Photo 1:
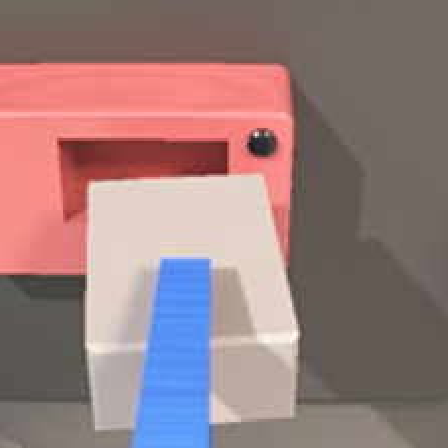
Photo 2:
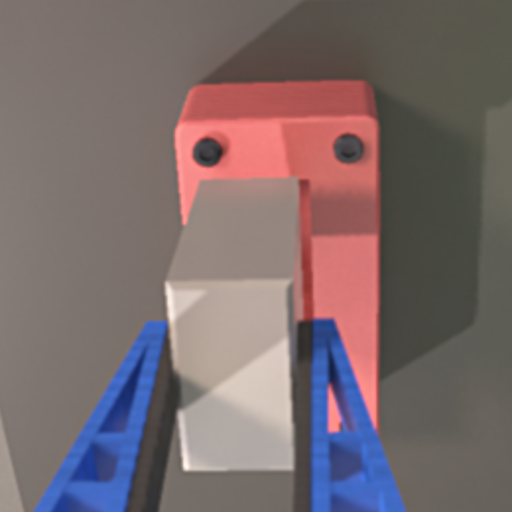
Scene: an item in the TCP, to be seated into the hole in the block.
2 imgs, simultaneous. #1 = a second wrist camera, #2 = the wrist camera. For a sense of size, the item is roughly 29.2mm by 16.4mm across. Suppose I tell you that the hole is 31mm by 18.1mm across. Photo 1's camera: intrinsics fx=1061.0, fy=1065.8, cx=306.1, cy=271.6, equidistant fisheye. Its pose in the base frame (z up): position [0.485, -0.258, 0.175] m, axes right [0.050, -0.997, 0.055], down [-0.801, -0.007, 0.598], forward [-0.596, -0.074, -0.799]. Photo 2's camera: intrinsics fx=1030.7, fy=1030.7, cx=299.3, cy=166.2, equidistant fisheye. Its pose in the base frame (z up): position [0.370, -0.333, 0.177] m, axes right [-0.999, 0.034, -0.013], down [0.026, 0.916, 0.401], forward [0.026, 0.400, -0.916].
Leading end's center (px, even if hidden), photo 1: (176, 215)
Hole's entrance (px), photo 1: (143, 182)
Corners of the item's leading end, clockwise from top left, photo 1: (94, 183), (256, 176), (254, 246), (99, 254)
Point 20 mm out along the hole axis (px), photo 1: (135, 245)
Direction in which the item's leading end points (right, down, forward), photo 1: [-0.16, -0.60, 0.79]
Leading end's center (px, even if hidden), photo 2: (253, 257)
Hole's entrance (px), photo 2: (262, 257)
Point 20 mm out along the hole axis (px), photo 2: (257, 314)
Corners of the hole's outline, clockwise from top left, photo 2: (207, 181), (309, 179), (314, 327), (219, 328)
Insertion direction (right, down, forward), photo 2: [0.01, -0.40, 0.92]
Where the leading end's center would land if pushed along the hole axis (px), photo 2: (257, 225)
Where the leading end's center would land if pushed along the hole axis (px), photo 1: (179, 179)
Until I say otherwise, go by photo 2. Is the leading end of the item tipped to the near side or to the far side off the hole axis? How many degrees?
6° to the far side
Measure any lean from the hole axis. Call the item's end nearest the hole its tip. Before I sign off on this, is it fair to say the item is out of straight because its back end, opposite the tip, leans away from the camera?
No
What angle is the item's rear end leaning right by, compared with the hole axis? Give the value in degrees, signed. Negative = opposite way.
-1
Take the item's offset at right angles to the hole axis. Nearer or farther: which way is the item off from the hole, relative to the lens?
Nearer
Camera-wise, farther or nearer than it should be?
Nearer
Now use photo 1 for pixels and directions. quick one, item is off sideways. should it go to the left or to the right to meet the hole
to the left
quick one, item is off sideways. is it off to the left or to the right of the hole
to the right
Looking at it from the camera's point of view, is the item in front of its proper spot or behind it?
front
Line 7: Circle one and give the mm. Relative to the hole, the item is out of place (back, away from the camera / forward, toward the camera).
Forward, toward the camera, 1.5 mm
